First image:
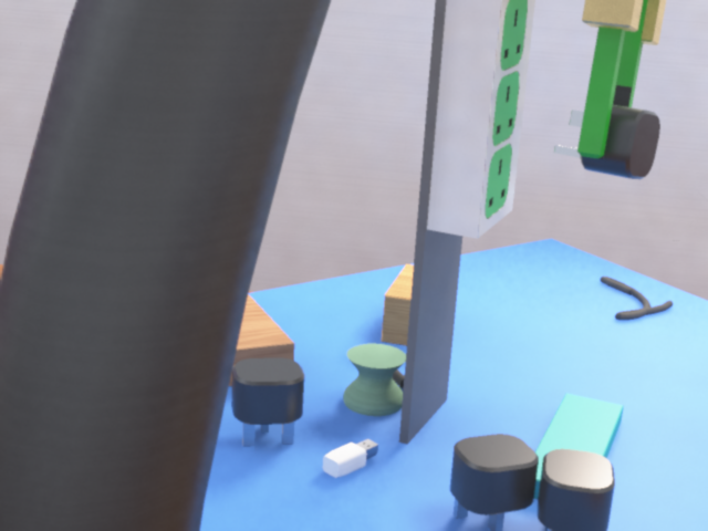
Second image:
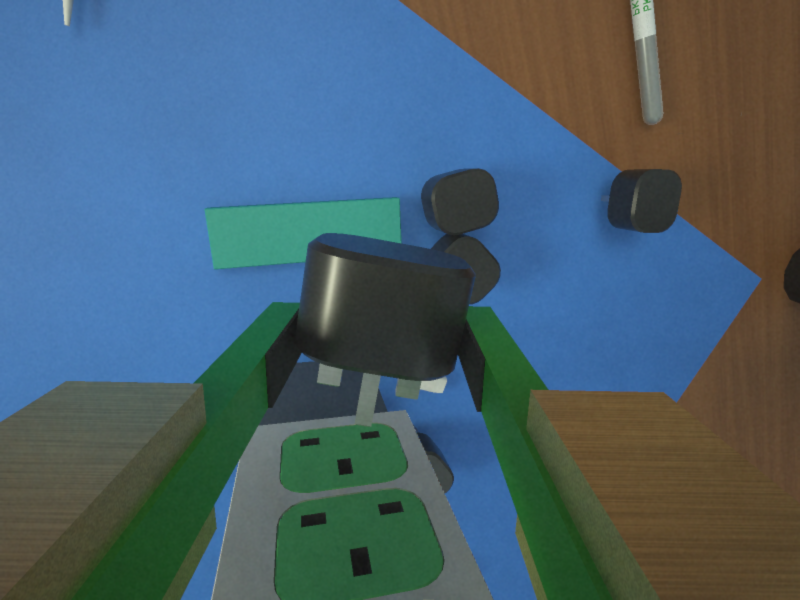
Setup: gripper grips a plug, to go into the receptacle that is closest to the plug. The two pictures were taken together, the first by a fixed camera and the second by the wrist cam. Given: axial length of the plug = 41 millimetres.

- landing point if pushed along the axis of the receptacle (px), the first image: (502, 122)
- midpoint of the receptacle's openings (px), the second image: (356, 538)
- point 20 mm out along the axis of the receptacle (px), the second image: (355, 473)
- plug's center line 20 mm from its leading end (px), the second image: (378, 332)
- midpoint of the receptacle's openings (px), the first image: (506, 108)
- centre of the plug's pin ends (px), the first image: (568, 132)
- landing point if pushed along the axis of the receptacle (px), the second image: (368, 518)

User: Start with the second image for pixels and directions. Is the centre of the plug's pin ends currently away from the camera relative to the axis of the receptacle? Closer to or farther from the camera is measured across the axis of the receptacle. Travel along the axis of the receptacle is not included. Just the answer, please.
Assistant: yes

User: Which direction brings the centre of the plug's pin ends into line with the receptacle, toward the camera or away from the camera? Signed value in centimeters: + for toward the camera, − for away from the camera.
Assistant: 0.73

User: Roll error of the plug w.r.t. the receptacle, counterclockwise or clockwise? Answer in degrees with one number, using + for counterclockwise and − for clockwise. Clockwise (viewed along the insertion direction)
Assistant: -12

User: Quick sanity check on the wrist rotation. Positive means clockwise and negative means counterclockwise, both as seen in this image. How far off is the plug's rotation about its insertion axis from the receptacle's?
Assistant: 12°
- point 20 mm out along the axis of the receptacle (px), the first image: (543, 113)

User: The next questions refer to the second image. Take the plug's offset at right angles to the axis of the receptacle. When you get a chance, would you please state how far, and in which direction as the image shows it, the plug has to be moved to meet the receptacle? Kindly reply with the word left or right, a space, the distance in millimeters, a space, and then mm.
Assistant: left 3.1 mm

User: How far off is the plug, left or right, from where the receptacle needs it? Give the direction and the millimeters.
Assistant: 3.1 mm right
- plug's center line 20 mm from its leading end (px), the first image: (605, 138)
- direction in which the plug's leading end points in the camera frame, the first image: [-0.82, -0.22, 0.52]
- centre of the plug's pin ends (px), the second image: (365, 404)
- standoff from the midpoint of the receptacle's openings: 3.53 cm

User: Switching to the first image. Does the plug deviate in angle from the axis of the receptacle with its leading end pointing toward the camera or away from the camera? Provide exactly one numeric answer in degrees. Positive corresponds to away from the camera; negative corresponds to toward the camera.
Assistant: 10

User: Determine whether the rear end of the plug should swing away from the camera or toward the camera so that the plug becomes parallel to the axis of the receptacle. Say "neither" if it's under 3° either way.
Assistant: away

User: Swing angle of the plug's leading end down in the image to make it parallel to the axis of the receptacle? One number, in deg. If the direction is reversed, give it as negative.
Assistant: 2

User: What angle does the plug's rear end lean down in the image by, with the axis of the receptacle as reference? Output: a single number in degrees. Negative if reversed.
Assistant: 2
